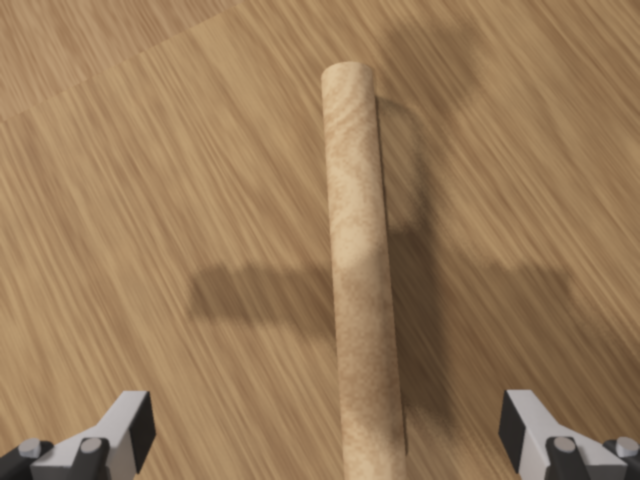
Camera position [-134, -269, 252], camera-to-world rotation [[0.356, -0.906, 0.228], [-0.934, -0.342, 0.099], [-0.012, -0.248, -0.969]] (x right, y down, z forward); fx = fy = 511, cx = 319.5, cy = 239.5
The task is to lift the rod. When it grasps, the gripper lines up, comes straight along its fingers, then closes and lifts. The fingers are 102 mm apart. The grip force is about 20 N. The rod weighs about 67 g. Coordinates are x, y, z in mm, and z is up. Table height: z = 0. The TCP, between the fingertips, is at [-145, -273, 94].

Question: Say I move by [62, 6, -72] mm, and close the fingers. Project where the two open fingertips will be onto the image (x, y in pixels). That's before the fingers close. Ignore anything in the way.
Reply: [250, 262] and [472, 261]

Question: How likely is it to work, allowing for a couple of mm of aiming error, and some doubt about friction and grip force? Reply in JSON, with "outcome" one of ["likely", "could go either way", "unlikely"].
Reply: {"outcome": "could go either way"}

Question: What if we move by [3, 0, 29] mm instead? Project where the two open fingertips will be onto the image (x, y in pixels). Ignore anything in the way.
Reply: [120, 409] and [544, 408]

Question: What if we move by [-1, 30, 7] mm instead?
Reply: [49, 379] and [405, 378]

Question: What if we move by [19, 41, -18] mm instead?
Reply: [87, 310] and [383, 309]

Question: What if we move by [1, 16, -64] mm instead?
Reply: [171, 383] and [414, 382]

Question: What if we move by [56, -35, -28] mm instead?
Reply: [329, 293] and [610, 291]
